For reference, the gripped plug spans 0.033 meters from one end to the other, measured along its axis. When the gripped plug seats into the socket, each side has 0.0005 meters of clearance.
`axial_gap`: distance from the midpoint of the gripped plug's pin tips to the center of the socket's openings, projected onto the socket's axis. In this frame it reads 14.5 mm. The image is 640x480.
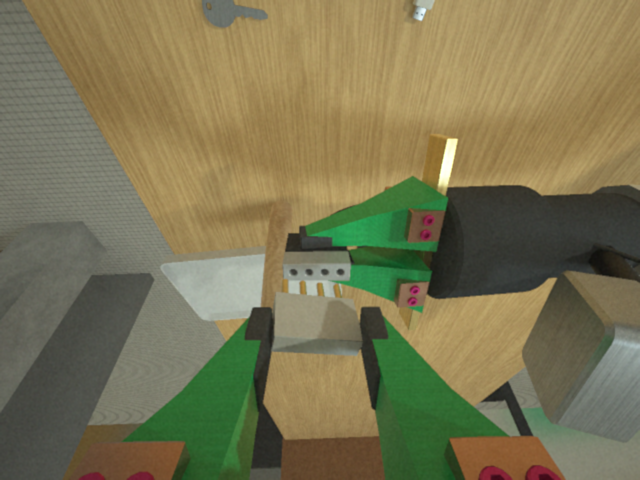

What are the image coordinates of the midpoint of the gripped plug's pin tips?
(311, 283)

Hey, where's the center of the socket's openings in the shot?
(316, 272)

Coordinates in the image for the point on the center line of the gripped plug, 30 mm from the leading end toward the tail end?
(317, 339)

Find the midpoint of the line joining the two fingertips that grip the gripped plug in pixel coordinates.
(316, 322)

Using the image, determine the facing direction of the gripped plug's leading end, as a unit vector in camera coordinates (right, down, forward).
[-0.10, -0.56, 0.82]

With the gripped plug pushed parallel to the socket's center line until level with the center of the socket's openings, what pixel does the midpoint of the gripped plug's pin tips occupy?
(311, 266)

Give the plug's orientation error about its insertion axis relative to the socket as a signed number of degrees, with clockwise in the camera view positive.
12°

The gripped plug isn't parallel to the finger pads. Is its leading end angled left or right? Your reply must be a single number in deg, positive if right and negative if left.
-5

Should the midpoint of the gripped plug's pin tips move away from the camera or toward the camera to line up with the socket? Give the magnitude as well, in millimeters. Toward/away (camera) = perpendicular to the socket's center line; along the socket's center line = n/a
away, 4 mm

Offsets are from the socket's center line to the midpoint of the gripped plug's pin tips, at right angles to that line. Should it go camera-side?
No.

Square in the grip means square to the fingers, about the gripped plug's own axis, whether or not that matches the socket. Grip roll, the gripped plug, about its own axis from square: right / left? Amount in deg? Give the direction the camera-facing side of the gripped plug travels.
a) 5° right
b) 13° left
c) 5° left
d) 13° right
d

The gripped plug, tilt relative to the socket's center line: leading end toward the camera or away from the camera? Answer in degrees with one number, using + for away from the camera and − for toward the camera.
-7

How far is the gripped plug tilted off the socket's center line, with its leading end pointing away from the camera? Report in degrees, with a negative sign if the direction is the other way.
-7
